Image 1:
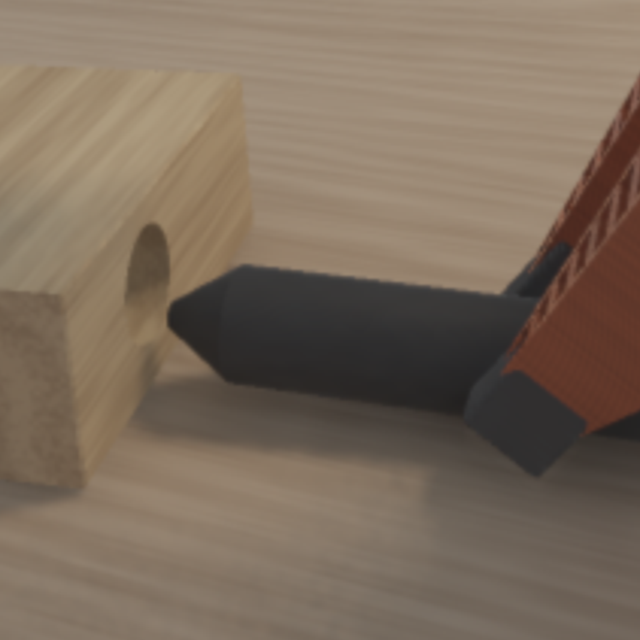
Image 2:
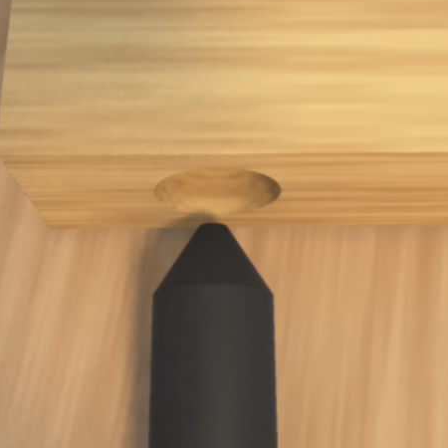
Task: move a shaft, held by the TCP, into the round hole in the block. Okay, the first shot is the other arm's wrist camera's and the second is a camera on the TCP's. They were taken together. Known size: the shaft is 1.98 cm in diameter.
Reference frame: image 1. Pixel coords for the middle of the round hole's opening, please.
(148, 283)

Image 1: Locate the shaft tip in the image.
(171, 314)

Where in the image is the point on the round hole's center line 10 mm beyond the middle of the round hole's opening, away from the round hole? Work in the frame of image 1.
(203, 288)

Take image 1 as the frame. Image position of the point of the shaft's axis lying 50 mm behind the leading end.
(460, 352)

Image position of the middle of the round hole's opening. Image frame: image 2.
(217, 193)

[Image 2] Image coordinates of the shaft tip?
(213, 226)

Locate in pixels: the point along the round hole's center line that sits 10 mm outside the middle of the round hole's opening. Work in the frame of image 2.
(218, 251)

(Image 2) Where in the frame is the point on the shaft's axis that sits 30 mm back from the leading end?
(213, 412)

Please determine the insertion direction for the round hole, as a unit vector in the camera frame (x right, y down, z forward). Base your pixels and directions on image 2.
[-0.01, -0.94, 0.35]

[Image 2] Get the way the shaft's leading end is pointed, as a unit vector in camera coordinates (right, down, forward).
[0.00, -0.95, 0.30]

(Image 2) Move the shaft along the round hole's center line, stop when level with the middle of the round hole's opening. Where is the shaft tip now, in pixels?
(212, 204)

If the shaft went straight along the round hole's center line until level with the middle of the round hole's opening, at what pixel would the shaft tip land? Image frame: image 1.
(149, 312)

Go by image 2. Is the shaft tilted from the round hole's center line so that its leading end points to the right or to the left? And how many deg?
Right, 0.5°

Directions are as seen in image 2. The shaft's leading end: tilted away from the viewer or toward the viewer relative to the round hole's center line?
Toward

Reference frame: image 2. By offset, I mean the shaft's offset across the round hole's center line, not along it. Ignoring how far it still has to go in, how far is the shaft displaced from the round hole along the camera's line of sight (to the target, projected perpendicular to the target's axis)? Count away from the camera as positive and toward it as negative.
+5 mm
